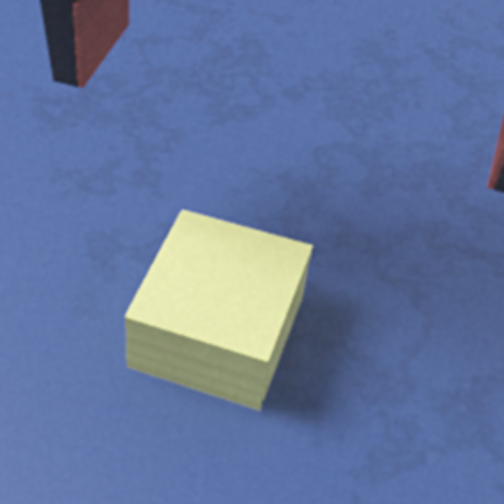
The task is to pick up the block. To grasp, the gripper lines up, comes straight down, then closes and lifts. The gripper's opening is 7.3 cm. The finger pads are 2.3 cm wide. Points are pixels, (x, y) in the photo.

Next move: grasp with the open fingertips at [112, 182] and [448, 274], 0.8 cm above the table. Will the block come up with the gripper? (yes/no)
no
